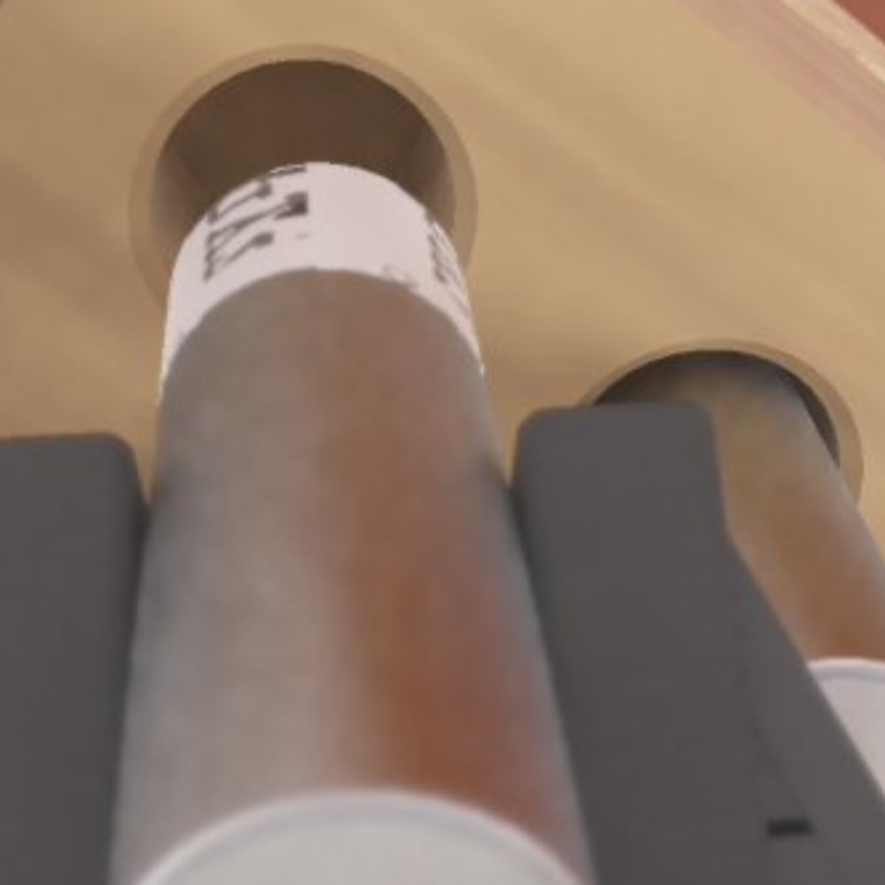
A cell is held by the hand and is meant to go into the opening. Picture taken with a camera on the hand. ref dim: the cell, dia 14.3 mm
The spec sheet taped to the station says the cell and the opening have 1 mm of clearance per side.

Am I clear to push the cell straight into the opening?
Yes. It's lined up and straight, so slide it straight in.

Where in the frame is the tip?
(317, 302)

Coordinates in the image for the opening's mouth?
(303, 218)

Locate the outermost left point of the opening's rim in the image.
(149, 228)

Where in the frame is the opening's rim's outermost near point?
(293, 65)

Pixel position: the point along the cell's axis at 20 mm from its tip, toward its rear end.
(327, 497)

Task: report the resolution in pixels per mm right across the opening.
19.0

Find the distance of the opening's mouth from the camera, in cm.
11.0 cm

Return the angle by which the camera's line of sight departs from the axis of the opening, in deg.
21

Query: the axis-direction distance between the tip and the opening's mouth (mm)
10

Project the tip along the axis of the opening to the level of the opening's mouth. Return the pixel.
(312, 228)
